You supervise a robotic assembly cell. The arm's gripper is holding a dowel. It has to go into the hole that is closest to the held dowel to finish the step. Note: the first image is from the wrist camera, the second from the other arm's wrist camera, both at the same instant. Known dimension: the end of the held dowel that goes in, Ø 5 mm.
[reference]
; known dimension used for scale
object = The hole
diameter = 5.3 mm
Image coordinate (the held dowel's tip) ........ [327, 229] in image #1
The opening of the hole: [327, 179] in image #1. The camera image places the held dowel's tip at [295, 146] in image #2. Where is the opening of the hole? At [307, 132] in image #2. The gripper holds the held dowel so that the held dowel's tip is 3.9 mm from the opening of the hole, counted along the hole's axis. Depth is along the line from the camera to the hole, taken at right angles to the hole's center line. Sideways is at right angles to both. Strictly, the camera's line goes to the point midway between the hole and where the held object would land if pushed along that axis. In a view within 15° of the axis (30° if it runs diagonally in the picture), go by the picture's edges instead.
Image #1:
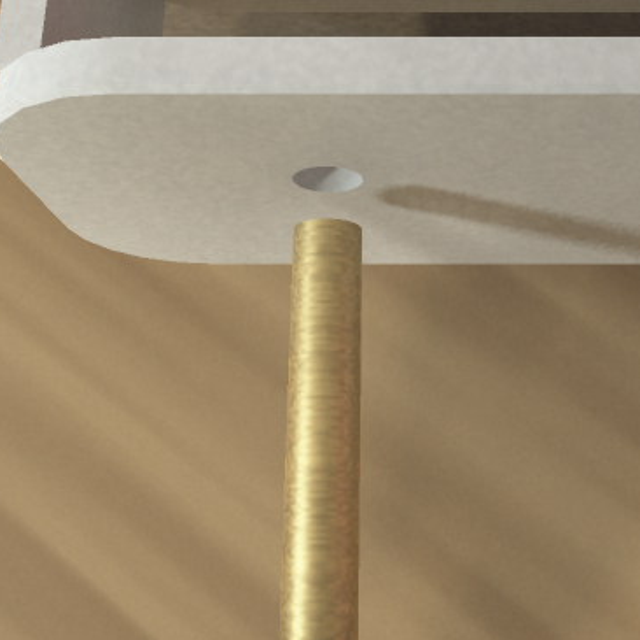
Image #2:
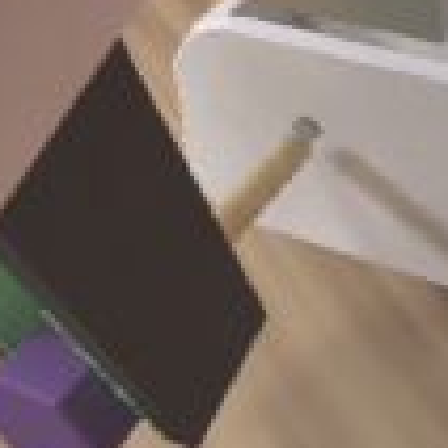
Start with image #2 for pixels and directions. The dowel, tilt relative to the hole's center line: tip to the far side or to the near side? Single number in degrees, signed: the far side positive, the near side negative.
0
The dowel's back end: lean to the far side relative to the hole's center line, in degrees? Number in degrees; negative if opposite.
0
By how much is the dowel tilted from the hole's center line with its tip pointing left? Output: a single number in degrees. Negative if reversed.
0
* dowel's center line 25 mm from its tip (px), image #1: [319, 600]
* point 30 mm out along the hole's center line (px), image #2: [198, 254]
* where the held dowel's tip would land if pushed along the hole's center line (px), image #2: [308, 132]
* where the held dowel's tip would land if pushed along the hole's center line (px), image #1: [329, 179]
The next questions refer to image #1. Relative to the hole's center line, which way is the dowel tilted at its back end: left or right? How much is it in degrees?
0 degrees
